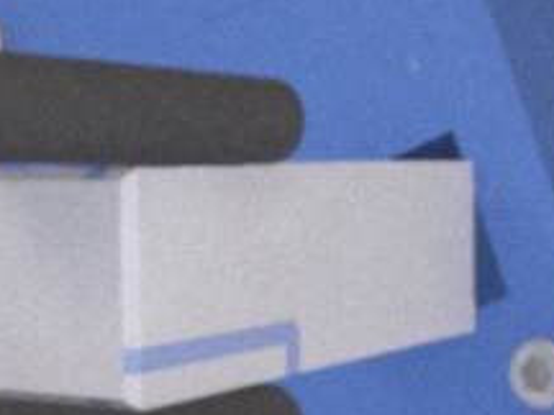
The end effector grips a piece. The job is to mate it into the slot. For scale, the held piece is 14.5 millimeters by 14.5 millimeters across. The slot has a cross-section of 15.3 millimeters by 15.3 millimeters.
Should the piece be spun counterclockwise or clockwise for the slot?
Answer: Counterclockwise

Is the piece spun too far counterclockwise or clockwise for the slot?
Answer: Clockwise
